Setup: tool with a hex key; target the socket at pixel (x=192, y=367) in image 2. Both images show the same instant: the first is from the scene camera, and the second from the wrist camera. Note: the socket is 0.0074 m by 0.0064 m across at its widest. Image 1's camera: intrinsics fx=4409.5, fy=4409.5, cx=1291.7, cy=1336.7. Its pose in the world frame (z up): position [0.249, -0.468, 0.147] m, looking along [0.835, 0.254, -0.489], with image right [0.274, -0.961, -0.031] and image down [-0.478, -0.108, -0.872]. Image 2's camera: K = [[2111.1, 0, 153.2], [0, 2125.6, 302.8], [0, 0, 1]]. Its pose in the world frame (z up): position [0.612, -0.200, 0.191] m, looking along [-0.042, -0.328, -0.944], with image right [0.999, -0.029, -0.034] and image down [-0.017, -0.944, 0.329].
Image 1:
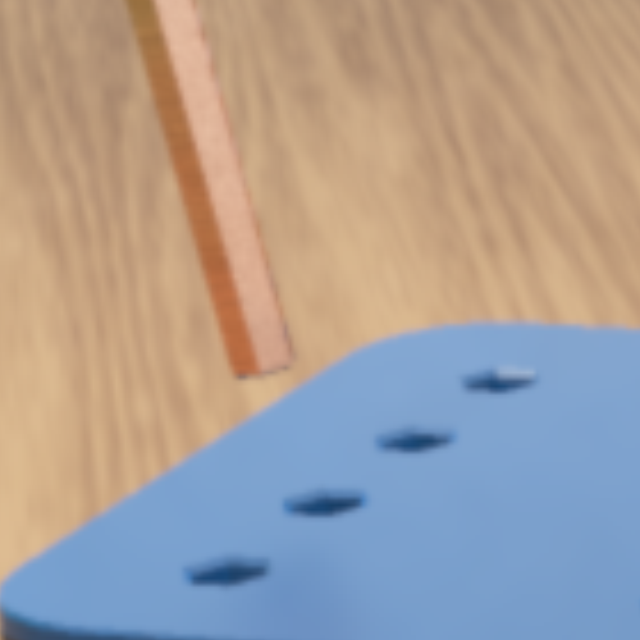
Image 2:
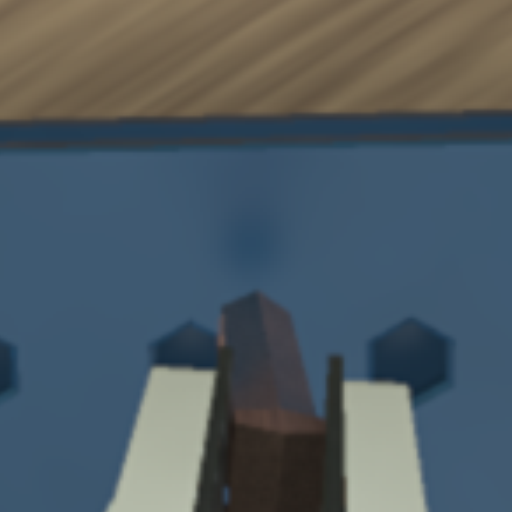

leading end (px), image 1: x=265, y=370
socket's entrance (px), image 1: x=325, y=502
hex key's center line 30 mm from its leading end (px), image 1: x=174, y=48
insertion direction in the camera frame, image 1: [0.03, 0.87, 0.49]
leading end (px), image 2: x=253, y=328
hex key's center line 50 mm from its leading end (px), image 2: x=278, y=484
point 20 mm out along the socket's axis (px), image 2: x=187, y=457
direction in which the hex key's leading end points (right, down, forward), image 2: [0.02, -0.17, 0.98]
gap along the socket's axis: 1.06 cm
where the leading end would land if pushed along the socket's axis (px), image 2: x=252, y=286
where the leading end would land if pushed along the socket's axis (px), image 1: x=281, y=479

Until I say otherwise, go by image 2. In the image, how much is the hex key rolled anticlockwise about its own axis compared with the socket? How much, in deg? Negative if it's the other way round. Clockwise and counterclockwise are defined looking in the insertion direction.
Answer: -7

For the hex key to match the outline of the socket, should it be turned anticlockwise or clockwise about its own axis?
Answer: anticlockwise

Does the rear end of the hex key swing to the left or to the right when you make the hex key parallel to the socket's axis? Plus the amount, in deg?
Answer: left, 1 degree

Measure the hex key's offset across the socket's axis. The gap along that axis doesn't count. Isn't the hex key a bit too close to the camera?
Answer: Yes

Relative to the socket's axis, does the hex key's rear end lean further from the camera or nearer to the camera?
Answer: nearer

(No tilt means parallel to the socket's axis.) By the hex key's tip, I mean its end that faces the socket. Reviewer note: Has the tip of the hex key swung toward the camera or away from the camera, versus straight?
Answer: The tip has swung 9° away from the camera.

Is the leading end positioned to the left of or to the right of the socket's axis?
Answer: right

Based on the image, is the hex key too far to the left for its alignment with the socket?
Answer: No
